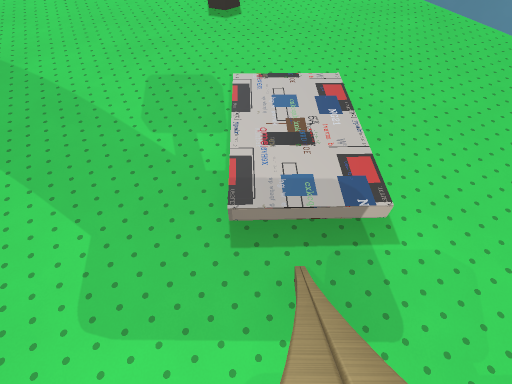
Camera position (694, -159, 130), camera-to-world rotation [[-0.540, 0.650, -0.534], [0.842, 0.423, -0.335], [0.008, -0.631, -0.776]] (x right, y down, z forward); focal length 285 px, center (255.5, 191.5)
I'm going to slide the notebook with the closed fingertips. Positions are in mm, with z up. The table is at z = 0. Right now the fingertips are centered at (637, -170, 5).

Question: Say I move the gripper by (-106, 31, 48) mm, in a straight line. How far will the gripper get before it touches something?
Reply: All the way
